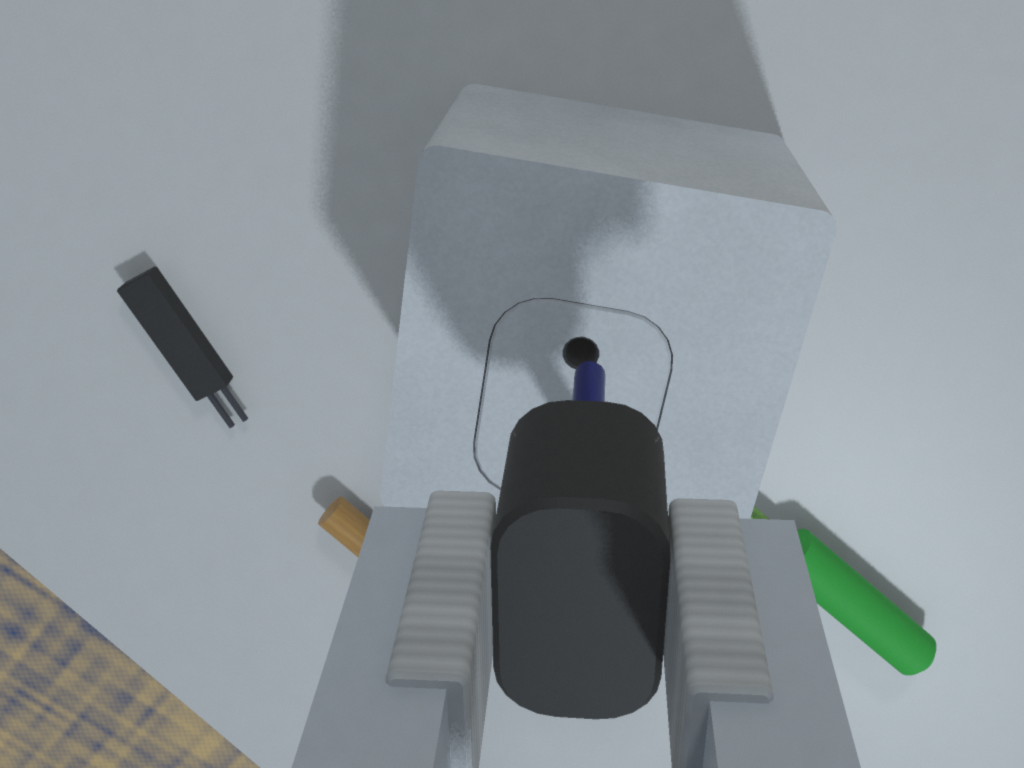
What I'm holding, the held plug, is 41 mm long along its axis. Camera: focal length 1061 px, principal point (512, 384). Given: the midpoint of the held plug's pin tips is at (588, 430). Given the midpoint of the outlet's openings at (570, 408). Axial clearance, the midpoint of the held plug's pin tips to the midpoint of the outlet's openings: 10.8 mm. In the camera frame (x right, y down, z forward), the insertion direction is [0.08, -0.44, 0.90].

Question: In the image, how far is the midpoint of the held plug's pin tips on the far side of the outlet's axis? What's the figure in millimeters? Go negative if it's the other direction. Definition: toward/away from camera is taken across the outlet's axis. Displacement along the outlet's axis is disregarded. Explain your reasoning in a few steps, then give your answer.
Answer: Leading end at (588, 430), outlet at (570, 408)
Gap along the axis ≈ 10.8 mm
Pushed straight in, it lands at (589, 397)
Its miss has a component of 11.6 px towards the camera
Scale that way ≈ 5.72 px/mm
Offset = 11.6 / 5.72 = 2.0 mm
Answer: -2.0
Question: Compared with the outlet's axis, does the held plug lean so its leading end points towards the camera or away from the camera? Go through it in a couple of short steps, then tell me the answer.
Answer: If it were straight, the held plug would be seen about 28° from end-on
It's seen about 31° from end-on
Its back end leans 31 - 28 = 3° away from the camera, so its leading end points towards the camera
Answer: towards
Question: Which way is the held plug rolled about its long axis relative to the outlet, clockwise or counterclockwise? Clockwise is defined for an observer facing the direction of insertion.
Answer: counterclockwise
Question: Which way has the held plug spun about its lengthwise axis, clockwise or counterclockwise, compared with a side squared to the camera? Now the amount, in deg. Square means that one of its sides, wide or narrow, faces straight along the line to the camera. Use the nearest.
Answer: 1° counterclockwise
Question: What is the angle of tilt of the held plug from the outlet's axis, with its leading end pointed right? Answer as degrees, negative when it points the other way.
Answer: +1
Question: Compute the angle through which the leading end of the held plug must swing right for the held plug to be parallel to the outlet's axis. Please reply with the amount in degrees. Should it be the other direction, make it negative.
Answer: -1
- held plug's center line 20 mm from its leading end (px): (584, 510)
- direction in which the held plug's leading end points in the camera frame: [0.09, -0.48, 0.87]
